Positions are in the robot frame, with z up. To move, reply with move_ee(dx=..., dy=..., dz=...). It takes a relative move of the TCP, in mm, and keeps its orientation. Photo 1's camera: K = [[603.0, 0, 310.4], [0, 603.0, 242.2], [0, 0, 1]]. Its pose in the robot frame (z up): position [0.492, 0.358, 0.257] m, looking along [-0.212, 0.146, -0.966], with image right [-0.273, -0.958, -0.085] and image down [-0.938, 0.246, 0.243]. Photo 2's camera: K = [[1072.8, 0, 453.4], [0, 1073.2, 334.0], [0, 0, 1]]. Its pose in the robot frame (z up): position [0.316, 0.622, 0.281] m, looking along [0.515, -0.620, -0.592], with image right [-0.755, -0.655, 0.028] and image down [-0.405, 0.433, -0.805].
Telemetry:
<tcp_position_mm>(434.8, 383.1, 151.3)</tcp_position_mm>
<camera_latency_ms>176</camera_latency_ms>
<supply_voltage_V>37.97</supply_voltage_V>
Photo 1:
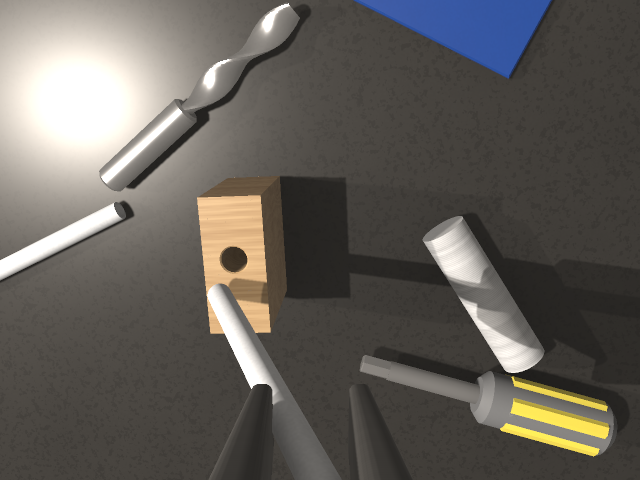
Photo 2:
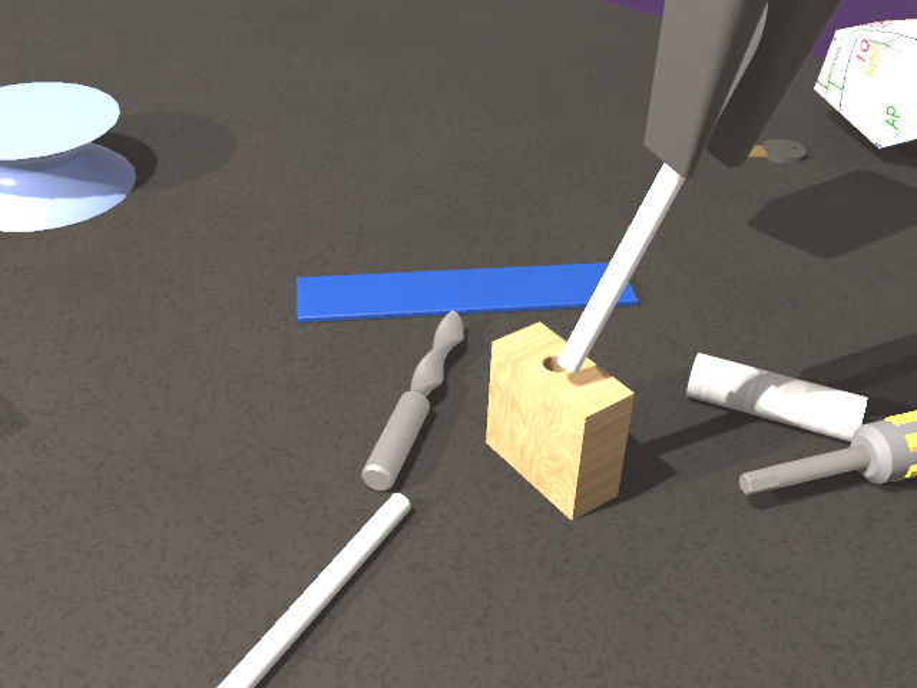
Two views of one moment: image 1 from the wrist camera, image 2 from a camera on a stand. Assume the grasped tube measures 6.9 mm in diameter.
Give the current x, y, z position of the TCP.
(434.8, 383.1, 151.3)
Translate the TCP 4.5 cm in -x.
move_ee(dx=-45.0, dy=0.0, dz=0.0)
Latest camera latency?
176 ms
